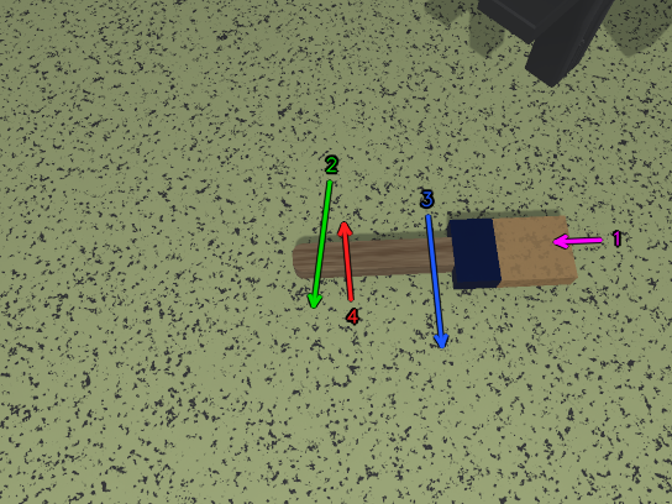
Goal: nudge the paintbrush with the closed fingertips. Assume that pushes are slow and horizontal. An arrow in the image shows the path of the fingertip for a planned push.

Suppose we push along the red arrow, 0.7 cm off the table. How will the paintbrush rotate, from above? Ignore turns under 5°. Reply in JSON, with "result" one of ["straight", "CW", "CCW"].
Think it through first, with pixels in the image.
The push goes from [351, 299] to [344, 224].
In the image, it goes mostly up.
The center of mass is at [454, 254].
The push's line passes left of the center of mass.
Pushing up, left of the center of mass, turns it clockwise.
Answer: {"result": "CW"}
